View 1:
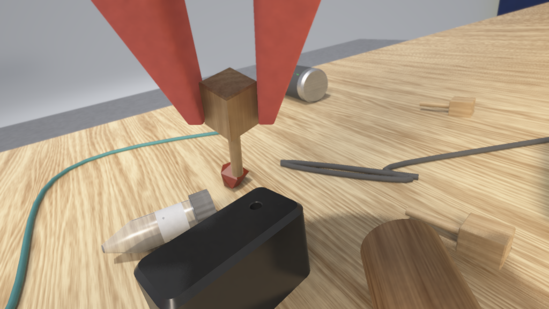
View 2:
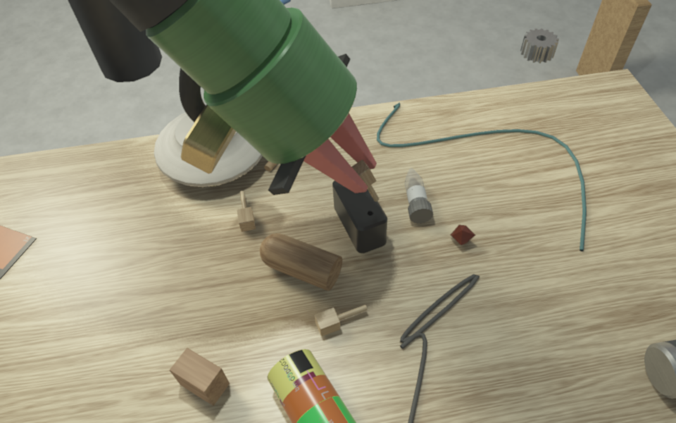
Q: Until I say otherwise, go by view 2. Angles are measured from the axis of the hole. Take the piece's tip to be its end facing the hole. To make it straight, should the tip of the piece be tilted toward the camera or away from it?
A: The tip should be tilted 2° toward the camera.
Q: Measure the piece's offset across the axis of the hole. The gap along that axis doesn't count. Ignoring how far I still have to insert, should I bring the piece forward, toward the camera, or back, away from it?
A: I should bring it forward.
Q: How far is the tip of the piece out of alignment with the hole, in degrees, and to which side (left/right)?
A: 20 degrees, right
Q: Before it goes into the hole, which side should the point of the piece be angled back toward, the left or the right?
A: It should be angled back toward the left.
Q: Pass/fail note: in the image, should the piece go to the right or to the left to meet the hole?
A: To the left
